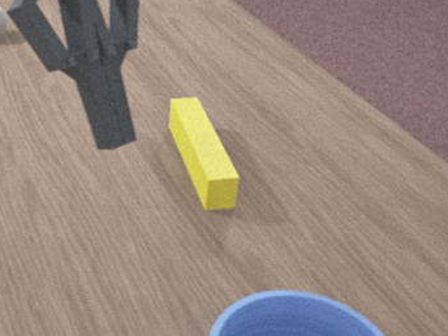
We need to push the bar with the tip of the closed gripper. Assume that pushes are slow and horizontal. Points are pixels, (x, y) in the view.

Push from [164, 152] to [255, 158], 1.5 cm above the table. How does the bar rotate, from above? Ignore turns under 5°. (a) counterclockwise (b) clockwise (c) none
a
